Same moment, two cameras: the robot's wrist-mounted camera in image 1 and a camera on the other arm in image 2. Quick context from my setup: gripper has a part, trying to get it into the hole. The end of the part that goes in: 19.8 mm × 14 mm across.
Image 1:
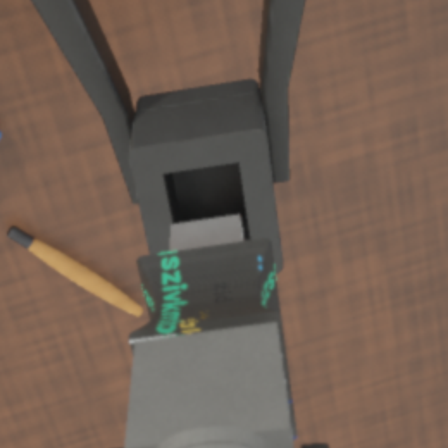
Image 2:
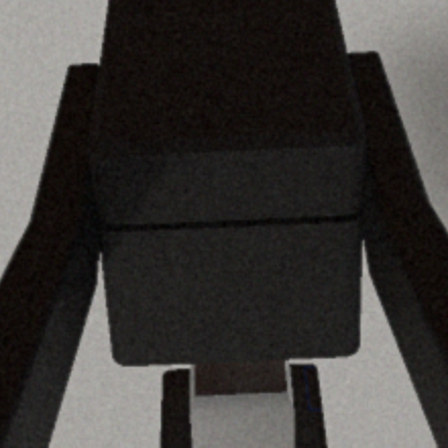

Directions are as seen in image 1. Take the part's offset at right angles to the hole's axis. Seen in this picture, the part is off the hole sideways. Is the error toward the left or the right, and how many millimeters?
Toward the right, 0.6 mm
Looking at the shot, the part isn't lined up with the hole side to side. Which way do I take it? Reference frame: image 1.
Left
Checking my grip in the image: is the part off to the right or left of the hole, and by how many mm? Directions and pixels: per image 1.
Right, 0.6 mm
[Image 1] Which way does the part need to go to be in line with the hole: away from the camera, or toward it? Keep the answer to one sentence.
It needs to go toward the camera.
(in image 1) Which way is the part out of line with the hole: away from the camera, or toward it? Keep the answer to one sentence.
It is out of line away from the camera.
